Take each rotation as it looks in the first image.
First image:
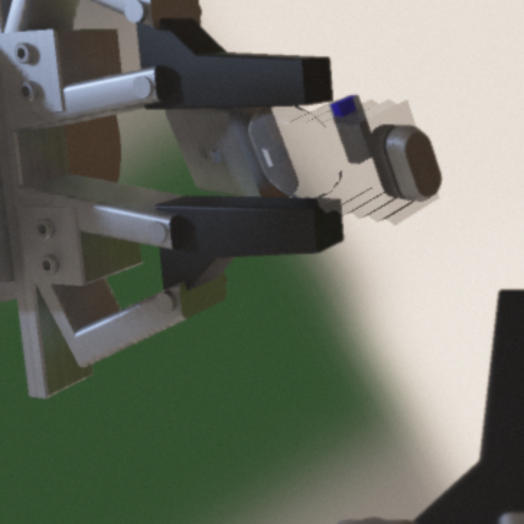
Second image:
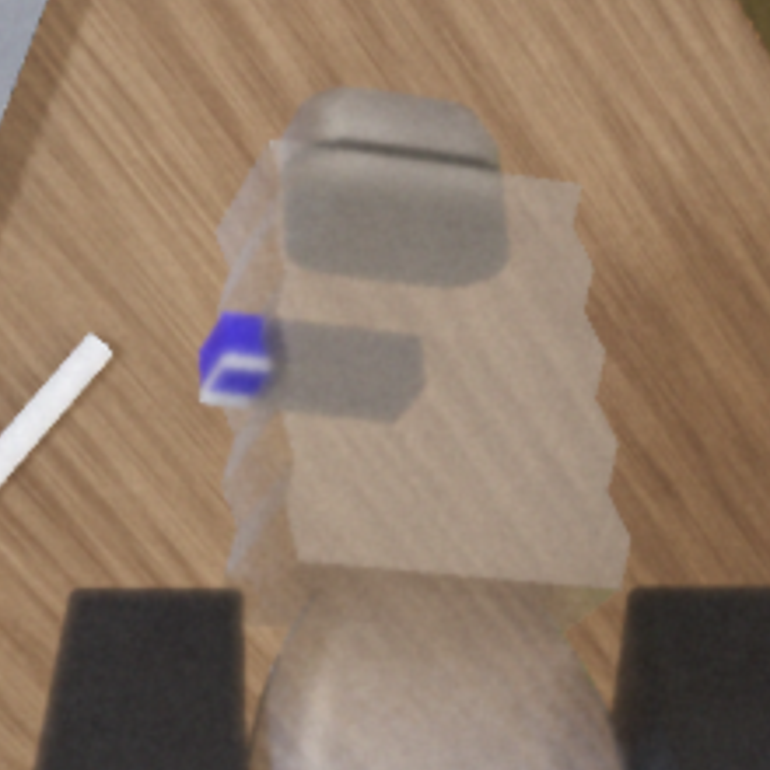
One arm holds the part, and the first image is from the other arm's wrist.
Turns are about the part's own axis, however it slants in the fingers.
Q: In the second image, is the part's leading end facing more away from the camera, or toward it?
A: away

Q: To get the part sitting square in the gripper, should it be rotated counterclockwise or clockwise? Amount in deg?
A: clockwise, 17°

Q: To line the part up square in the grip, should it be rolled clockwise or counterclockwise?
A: clockwise
